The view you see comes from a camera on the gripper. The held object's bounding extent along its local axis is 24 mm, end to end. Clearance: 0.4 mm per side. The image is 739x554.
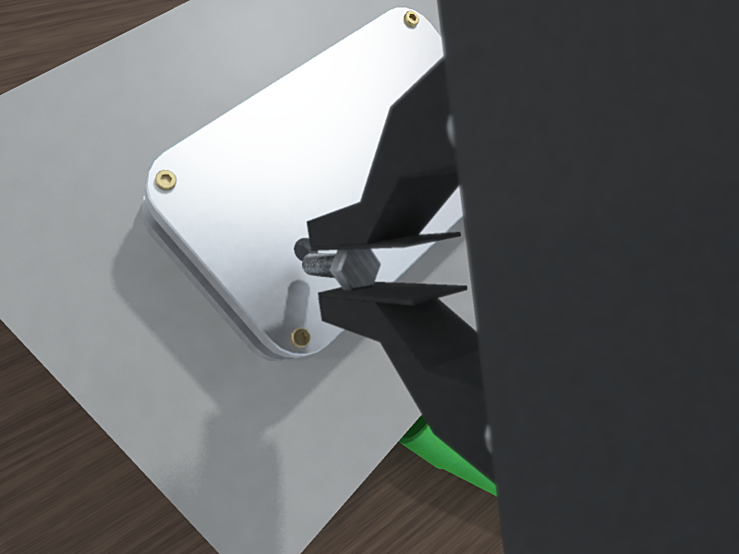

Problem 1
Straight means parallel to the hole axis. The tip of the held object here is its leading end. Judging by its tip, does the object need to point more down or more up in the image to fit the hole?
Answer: down

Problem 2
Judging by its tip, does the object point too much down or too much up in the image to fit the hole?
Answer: up

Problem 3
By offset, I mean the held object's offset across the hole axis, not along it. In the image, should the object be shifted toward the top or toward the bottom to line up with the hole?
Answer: Toward the top

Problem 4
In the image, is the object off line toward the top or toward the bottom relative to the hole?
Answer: Toward the bottom

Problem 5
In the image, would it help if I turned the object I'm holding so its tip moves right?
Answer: Yes

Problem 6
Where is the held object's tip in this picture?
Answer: (312, 264)

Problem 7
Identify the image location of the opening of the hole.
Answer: (306, 250)

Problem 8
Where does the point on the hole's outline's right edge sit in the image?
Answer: (318, 251)

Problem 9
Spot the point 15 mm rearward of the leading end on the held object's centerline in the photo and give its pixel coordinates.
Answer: (340, 266)

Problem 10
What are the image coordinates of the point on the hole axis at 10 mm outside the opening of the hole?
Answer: (320, 238)

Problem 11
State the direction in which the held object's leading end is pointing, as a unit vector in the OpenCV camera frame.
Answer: [-0.46, -0.04, 0.89]

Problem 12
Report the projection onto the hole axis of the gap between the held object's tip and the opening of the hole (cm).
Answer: 0.54

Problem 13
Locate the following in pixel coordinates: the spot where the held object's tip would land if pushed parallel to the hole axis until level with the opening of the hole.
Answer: (304, 269)

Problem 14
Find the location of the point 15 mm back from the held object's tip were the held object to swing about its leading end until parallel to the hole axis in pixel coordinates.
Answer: (336, 247)

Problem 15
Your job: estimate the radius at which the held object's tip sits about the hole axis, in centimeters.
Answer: 0.46
